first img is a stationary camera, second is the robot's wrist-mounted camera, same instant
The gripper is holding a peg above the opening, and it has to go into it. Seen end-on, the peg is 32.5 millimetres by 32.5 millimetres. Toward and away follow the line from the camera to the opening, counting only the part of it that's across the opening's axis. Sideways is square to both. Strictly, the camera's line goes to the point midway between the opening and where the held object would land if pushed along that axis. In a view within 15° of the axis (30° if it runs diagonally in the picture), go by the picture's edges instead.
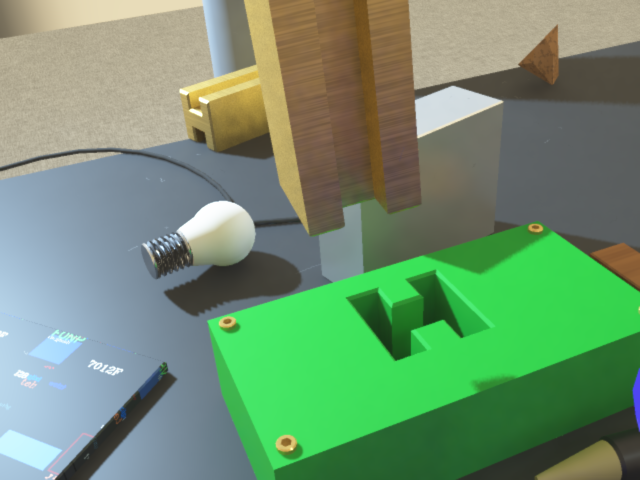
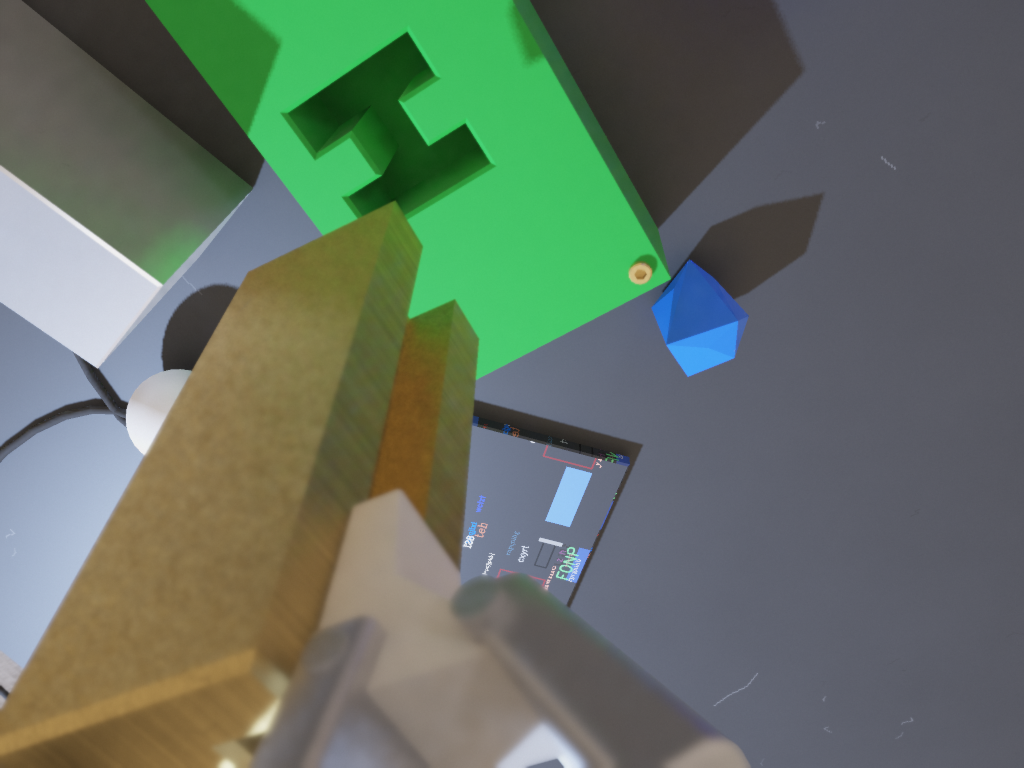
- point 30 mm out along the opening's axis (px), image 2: (363, 181)

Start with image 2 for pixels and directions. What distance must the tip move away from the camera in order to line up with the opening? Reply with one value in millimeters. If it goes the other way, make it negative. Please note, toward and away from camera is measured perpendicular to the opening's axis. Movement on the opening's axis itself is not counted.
-17.1

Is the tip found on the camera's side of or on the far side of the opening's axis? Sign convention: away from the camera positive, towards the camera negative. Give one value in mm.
+17.1
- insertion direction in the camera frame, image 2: [0.05, -0.51, 0.86]
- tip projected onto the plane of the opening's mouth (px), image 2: (401, 225)

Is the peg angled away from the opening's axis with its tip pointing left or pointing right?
left

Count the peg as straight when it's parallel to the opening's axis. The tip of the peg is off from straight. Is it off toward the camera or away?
toward

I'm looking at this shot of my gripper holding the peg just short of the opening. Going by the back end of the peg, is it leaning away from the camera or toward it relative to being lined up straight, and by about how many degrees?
Away from the camera, 2°
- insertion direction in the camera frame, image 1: [0.07, 0.84, 0.53]
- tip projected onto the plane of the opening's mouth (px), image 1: (353, 311)

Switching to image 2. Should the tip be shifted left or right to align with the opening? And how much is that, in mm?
11.2 mm left
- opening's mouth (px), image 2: (389, 139)
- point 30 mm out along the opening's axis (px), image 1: (417, 231)
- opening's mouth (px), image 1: (417, 311)

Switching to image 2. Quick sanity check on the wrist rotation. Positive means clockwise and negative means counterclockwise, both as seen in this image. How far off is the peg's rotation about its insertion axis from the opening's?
5°
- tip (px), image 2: (367, 303)
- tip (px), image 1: (347, 197)
